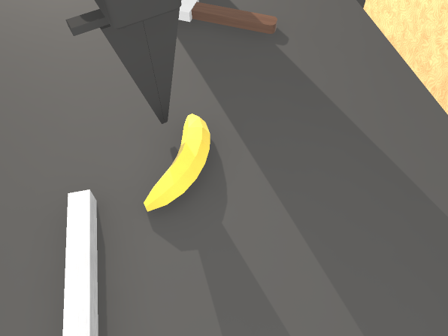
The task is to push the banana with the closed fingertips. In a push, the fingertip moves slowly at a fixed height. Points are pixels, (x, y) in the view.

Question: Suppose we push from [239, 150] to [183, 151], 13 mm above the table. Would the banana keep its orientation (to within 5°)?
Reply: No
